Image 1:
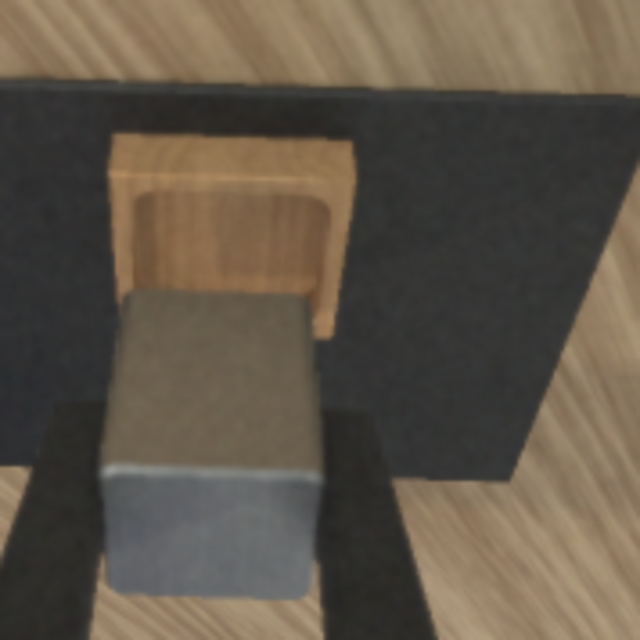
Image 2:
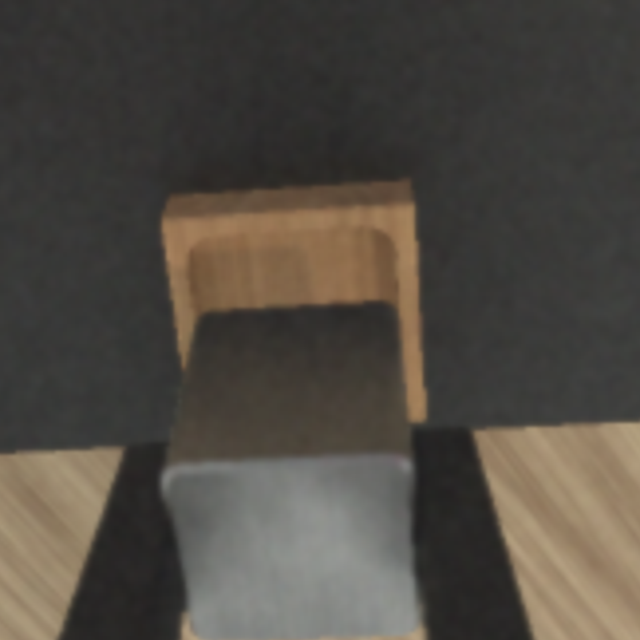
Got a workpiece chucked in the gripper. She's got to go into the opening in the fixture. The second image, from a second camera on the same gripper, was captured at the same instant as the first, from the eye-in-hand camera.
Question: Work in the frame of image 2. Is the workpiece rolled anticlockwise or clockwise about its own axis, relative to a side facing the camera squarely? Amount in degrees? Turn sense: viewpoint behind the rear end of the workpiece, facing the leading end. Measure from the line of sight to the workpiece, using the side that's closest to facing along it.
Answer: 7.2° anticlockwise

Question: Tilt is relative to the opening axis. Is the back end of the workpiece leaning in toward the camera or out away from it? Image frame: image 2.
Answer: away

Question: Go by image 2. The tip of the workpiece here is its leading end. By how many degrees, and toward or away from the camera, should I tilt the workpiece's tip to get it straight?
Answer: 5.1 degrees, away from the camera.

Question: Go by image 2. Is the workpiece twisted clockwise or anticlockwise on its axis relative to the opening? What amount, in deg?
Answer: 0.0°

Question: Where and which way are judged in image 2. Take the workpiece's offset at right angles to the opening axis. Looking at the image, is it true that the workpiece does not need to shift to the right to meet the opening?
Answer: Yes

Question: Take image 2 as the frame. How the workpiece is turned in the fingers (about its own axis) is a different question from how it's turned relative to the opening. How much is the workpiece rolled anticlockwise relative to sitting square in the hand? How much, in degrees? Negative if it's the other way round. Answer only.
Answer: 0.0

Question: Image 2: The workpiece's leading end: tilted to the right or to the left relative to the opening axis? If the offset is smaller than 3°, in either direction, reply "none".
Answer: none
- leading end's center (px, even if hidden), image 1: (215, 354)
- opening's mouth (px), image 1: (228, 263)
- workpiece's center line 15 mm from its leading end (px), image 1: (212, 457)
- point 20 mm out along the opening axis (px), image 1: (226, 389)
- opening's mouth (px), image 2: (297, 324)
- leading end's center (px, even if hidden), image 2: (304, 386)
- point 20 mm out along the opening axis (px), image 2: (289, 416)
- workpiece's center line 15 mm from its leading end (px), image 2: (299, 480)
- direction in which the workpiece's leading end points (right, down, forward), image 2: [0.03, -0.45, 0.89]
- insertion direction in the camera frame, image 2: [0.04, -0.37, 0.93]
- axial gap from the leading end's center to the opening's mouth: 15 mm
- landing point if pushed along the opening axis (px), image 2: (308, 321)
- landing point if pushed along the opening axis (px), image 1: (217, 264)

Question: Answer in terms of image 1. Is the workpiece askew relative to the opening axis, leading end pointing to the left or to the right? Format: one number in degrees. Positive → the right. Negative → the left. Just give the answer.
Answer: 0.0

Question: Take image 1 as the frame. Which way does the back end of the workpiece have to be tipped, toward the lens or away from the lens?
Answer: Away from the lens

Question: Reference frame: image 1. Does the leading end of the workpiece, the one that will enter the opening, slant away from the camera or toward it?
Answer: away
